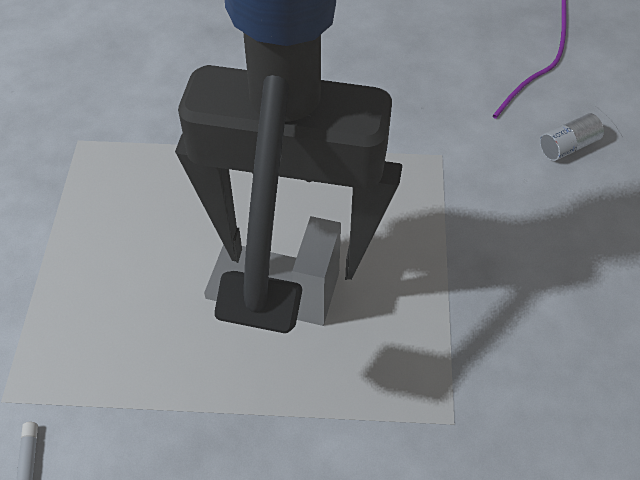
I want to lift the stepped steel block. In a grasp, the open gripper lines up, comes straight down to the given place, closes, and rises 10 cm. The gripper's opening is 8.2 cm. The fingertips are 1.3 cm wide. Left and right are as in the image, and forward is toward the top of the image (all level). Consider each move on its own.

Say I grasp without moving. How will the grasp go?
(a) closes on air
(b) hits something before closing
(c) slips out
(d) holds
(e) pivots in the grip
d

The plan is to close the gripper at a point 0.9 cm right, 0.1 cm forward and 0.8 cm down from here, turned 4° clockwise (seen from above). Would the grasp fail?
No

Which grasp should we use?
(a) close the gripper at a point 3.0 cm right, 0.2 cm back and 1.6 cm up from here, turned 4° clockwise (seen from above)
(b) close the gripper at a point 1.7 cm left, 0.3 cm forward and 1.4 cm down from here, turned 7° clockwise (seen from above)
(a)

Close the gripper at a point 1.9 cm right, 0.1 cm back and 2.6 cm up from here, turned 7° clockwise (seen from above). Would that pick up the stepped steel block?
Yes.

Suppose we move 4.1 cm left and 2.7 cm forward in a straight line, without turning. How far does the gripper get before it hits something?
About 1.0 cm

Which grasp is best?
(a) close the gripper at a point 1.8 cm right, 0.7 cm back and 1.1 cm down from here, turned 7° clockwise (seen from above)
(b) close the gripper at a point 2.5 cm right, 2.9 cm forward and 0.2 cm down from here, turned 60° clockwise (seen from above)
(a)

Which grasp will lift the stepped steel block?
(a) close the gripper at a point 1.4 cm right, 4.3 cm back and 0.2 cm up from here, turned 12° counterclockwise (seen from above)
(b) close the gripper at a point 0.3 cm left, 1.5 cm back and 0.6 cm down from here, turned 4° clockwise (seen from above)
(b)

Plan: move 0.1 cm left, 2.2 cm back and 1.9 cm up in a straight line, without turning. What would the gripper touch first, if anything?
Nothing

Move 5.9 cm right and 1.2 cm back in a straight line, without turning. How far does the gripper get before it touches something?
About 4.9 cm
